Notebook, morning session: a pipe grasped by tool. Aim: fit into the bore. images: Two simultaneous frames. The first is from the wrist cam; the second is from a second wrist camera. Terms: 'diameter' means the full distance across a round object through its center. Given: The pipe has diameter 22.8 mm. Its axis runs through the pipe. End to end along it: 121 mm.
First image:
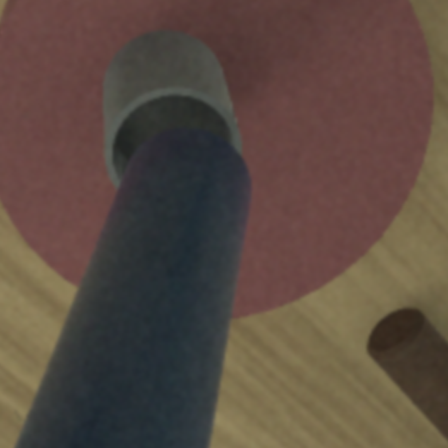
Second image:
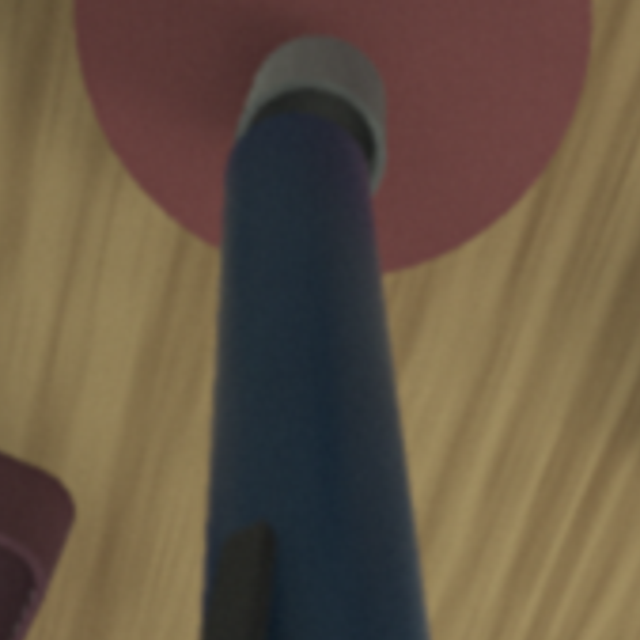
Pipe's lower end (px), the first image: (187, 188)
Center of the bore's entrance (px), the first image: (173, 153)
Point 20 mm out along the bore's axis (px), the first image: (180, 198)
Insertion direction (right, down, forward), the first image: [-0.02, -0.53, 0.85]
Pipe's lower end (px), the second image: (296, 180)
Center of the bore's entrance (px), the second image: (309, 155)
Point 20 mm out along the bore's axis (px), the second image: (302, 192)
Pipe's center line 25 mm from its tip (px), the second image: (299, 260)
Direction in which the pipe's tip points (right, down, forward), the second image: [-0.06, -0.60, 0.79]
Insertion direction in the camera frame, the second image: [0.01, -0.47, 0.88]
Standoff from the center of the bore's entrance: 17.1 mm
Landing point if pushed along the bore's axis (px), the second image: (302, 149)
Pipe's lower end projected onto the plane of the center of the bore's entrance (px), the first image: (181, 151)
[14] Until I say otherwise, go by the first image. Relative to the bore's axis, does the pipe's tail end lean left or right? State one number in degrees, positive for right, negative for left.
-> -10
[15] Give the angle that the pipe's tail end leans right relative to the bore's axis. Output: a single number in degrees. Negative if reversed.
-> -10
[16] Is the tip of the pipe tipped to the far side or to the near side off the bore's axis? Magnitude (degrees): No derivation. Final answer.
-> 3 deg to the far side
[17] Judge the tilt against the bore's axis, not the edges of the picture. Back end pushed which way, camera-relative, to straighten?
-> Away from the camera.
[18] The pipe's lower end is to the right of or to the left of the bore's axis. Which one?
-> Right
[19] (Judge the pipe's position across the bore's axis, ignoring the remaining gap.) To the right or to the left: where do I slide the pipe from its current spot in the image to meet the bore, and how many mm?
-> To the left, 1.5 mm
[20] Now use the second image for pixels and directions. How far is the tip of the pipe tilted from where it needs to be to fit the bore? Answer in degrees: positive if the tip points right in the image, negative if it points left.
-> -6°
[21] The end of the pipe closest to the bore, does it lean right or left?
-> It leans left.
